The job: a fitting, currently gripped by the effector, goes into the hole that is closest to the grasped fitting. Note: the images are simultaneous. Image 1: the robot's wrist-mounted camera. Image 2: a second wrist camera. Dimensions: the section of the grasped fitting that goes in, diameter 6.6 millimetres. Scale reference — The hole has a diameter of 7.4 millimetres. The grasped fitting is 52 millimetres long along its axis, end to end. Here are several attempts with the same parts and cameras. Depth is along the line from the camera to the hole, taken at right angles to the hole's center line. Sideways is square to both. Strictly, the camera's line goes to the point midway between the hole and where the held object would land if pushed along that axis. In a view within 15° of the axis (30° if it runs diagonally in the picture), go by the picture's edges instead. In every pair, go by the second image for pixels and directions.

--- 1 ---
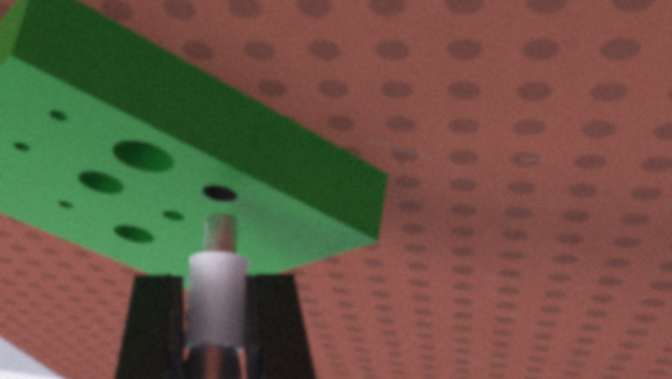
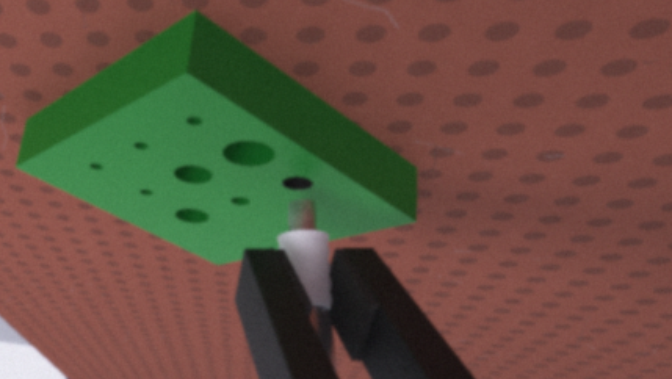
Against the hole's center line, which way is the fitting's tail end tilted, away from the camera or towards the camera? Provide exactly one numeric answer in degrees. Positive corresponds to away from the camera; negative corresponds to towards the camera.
7
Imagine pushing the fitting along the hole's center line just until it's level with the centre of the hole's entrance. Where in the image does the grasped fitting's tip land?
(303, 184)

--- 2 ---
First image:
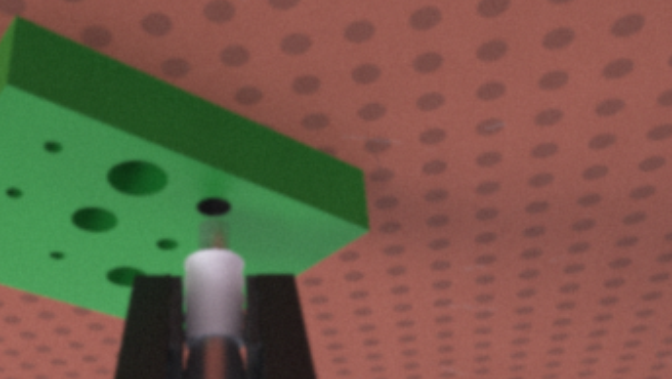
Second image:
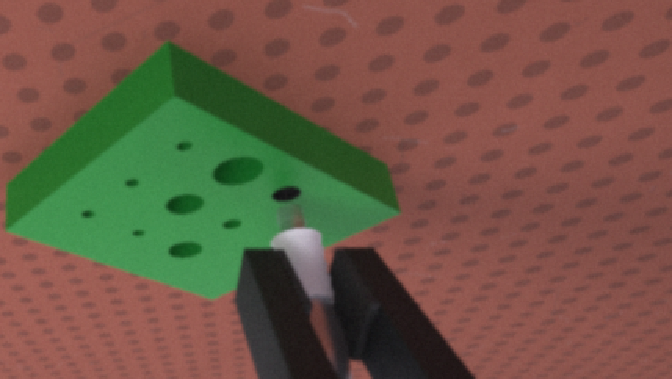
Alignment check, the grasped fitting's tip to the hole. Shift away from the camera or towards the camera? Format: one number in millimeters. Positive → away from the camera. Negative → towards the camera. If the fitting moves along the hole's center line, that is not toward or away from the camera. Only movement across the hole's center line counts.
0.0
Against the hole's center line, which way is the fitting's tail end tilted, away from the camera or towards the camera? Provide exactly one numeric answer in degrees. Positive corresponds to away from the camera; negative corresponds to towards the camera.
0
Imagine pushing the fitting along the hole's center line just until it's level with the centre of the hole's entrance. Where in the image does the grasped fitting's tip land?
(286, 194)

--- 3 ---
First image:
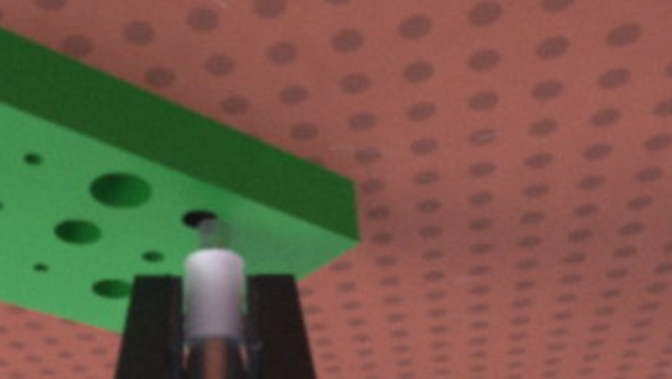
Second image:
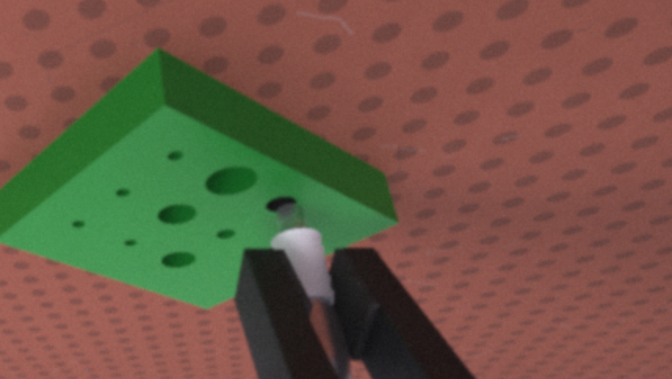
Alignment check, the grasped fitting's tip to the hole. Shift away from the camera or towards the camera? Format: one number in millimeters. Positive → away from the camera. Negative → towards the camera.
-3.5
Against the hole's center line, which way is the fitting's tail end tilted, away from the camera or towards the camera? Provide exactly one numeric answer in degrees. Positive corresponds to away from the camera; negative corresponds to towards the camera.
0
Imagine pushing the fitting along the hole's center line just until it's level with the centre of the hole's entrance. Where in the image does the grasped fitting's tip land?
(289, 209)
